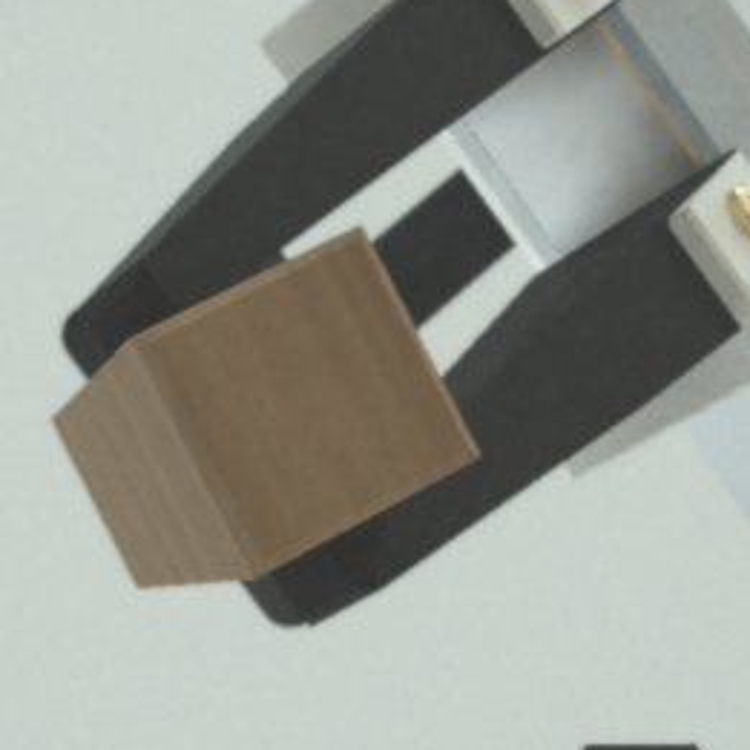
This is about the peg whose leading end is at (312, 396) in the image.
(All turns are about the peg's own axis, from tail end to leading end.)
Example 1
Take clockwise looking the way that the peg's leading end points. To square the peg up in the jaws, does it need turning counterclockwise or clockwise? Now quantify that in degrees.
10 degrees clockwise

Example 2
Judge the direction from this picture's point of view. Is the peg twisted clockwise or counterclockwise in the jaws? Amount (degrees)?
10 degrees clockwise
